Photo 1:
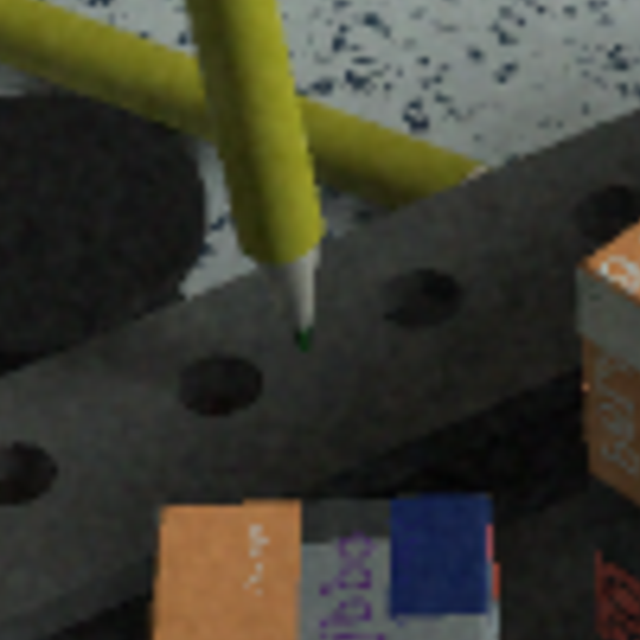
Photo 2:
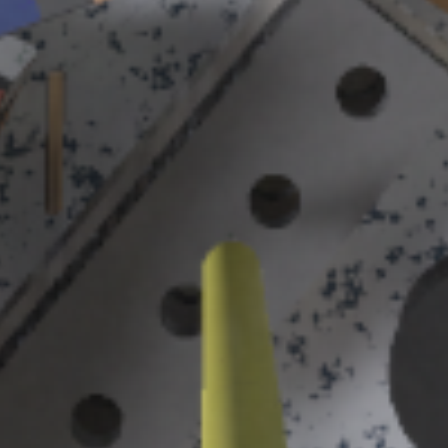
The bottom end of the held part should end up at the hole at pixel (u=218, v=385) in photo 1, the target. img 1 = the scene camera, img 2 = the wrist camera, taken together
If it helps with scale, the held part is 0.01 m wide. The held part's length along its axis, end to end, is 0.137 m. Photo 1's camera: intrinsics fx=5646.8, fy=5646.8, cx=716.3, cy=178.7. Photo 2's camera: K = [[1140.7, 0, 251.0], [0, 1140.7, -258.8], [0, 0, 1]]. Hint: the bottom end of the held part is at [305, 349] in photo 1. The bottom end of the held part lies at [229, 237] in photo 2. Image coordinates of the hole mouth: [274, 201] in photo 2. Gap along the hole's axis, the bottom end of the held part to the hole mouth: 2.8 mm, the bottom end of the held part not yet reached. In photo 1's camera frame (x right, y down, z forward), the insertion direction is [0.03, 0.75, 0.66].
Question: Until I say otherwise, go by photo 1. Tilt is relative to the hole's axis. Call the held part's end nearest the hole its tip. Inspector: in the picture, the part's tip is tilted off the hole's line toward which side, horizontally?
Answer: Right

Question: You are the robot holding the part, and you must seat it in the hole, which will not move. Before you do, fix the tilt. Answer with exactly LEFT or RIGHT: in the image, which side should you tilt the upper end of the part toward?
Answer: RIGHT

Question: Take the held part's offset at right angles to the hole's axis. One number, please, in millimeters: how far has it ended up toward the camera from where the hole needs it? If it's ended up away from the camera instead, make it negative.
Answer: -1 mm

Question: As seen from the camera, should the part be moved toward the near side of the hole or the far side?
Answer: near

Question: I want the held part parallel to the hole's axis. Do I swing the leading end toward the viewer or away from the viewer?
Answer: toward

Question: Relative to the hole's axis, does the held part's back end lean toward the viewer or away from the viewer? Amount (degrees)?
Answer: toward, 3.6°

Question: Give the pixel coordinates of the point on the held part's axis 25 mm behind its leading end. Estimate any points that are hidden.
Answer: [273, 201]

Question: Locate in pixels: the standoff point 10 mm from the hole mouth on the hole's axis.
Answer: [211, 322]

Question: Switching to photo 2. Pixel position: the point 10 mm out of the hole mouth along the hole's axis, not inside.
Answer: [276, 220]

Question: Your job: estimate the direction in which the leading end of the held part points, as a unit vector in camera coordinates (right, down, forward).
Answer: [-0.04, 0.14, 0.99]

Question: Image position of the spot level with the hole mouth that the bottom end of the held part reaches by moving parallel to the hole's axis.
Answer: [229, 232]

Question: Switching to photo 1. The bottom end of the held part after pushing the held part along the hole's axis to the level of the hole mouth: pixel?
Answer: [306, 367]

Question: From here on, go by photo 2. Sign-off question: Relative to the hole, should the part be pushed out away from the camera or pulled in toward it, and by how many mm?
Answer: In toward the camera, 6 mm
